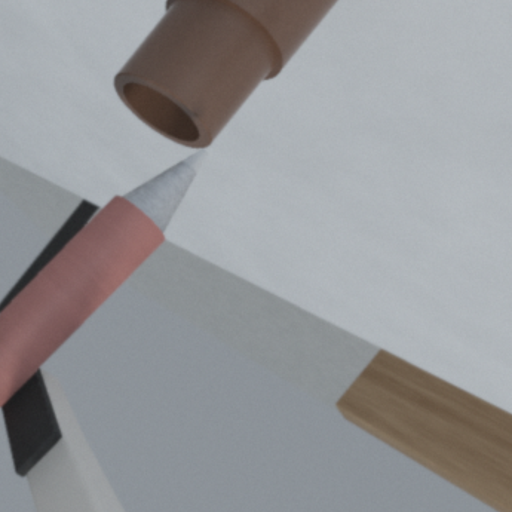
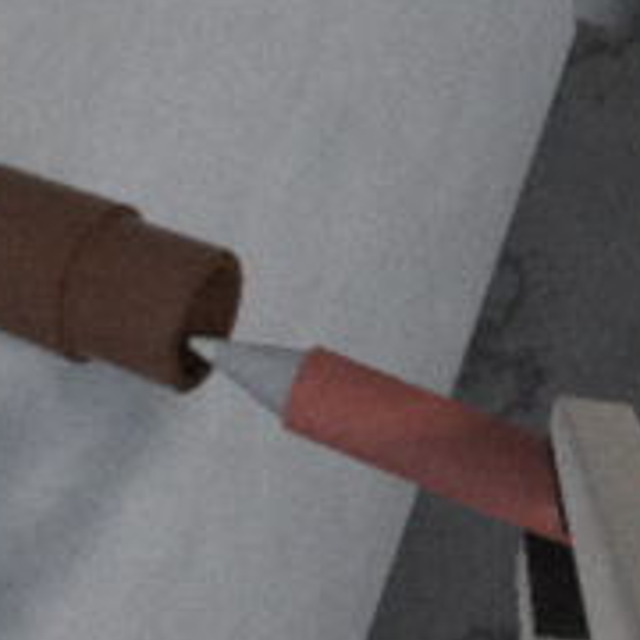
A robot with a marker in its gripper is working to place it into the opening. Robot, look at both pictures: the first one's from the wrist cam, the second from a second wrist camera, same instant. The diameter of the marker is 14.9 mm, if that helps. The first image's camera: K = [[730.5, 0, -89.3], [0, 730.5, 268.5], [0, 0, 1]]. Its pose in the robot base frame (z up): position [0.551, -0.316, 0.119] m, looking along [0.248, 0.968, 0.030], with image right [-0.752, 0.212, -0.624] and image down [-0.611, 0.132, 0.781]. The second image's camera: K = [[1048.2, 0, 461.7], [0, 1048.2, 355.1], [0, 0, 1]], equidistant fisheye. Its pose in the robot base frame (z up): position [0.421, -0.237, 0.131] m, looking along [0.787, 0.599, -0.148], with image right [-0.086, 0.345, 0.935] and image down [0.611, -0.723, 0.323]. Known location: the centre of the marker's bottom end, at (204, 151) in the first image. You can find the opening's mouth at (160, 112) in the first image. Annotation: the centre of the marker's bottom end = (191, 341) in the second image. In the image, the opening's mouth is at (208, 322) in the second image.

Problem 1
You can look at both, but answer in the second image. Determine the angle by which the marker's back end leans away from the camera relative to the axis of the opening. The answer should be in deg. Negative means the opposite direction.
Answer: 5
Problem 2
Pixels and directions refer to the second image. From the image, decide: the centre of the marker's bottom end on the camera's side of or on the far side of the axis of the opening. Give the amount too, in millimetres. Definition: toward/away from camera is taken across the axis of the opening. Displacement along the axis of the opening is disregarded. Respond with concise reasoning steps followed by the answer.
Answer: The second image: leading end at (191, 341), opening at (208, 322)
The first image: leading end at (204, 151), opening at (160, 112)
Let g be the gap along the axis, d the offset away from the second image's camera, and s the offset downward in the second image
s ≈ 4.1 mm
In the second image it looks -1.6 mm out along the axis: 0.93 g + 0.38 d = -1.6
In the first image it looks 13.0 mm across the axis (right is positive): -0.76 d - 0.65 s = 13.0
Solving: g = 6.7 mm, d = -20.6 mm
So: 20.6 mm to the camera's side
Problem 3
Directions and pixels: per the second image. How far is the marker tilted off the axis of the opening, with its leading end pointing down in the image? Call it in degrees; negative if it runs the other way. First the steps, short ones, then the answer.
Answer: Leading end at (191, 341)
50 mm back along its center line: (468, 456)
If it were straight, that would be at (471, 443)
The difference has a component of 13.5 px down in the image
At about 6.29 px/mm, that's 13.5 / 6.29 = 2.1 mm
Its back end leans asin(2.1 / 50) = 2° that way, so its leading end points up in the image
So: -2
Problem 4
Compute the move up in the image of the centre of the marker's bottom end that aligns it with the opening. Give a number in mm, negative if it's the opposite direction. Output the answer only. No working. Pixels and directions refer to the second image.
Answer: 4.1
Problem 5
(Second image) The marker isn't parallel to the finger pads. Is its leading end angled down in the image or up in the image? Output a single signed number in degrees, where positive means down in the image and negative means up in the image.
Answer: -9
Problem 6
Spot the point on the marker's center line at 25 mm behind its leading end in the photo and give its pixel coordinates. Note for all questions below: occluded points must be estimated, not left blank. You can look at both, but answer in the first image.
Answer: (125, 232)
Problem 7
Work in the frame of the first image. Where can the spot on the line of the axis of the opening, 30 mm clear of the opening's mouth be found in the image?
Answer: (83, 207)
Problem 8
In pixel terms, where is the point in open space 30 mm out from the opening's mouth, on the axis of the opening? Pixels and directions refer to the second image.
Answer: (353, 375)
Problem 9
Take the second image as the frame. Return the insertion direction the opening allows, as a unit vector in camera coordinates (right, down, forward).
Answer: [-0.93, -0.32, 0.15]
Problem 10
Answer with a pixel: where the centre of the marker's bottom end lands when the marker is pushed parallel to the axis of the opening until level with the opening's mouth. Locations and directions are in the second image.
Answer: (157, 328)
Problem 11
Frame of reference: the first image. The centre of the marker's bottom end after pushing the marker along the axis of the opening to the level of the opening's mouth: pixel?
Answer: (224, 127)
